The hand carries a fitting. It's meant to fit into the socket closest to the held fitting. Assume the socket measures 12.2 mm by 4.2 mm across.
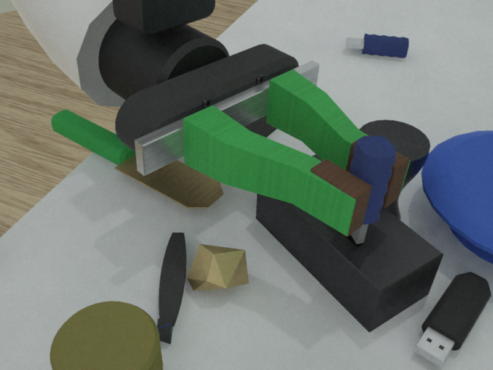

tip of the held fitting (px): (354, 234)
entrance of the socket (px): (351, 236)
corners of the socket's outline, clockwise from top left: (338, 229), (345, 226), (364, 243), (357, 246)
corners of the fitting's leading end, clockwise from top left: (346, 227), (352, 226), (362, 242), (356, 244)
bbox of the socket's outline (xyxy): [338, 226, 364, 246]
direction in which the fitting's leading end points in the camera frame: [-0.05, 0.77, 0.64]
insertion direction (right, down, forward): [-0.03, 0.76, 0.65]
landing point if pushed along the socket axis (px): (353, 238)
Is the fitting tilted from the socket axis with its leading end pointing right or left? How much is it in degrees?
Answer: 1° left
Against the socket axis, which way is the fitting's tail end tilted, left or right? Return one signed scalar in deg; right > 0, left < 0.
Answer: 1
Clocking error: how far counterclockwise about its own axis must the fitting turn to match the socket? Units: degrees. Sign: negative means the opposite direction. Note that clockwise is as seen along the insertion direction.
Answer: 19
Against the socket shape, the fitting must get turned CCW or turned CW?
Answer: CCW
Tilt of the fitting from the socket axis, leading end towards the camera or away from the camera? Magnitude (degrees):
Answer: 1° towards
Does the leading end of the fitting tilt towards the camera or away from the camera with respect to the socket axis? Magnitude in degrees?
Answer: 1° towards
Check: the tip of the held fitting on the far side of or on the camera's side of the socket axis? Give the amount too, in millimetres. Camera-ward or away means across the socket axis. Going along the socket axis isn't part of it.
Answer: 0.9 mm to the camera's side
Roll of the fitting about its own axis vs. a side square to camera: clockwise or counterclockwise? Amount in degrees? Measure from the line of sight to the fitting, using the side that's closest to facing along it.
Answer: 34° counterclockwise
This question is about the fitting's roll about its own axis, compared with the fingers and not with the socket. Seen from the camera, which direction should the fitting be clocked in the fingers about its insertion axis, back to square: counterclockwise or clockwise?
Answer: counterclockwise
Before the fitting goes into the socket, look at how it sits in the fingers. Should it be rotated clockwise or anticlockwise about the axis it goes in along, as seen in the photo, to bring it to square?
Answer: It should be rotated anticlockwise.
